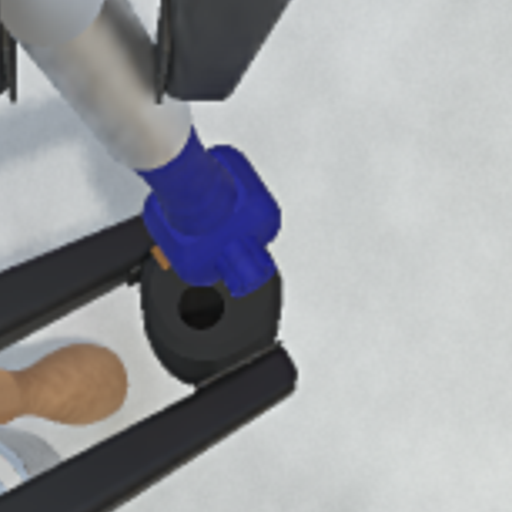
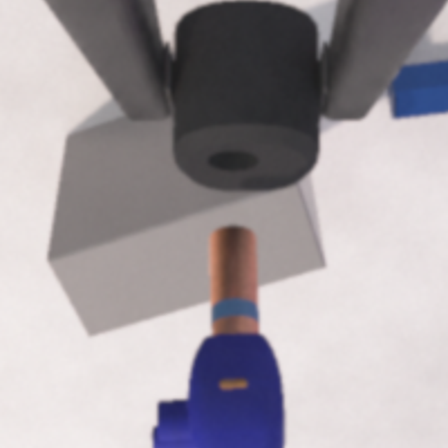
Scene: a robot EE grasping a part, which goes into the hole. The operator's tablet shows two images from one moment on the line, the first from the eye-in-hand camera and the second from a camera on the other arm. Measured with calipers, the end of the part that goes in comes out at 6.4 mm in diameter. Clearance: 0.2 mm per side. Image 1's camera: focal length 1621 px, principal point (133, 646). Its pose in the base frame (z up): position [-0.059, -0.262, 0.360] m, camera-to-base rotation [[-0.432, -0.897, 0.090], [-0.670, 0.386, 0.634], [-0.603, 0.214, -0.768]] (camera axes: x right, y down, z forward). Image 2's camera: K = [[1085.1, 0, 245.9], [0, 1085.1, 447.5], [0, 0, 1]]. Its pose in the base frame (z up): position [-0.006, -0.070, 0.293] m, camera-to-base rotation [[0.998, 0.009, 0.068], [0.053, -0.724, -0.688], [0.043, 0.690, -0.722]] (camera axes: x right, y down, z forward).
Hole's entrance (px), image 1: (201, 306)
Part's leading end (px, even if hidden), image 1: (246, 265)
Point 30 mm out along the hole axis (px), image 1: (199, 237)
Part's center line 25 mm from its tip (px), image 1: (212, 217)
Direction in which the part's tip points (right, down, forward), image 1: [0.23, 0.01, 0.97]
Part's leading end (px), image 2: (232, 236)
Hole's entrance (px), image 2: (232, 161)
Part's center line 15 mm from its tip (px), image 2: (235, 338)
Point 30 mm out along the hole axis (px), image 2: (232, 390)
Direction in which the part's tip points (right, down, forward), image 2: [-0.03, -0.95, 0.32]
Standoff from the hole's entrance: 7.7 mm
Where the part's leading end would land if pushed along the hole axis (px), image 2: (232, 181)
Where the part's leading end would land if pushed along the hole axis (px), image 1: (245, 282)

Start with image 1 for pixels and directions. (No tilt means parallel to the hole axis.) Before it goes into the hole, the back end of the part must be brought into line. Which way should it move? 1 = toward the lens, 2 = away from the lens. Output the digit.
2

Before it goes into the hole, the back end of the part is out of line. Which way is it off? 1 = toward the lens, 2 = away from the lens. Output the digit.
1

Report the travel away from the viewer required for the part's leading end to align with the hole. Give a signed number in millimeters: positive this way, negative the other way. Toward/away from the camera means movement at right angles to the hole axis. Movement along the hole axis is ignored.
-3.6

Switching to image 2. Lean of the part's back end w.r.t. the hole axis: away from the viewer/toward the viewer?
Toward

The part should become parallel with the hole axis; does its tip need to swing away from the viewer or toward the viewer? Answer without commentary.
Toward
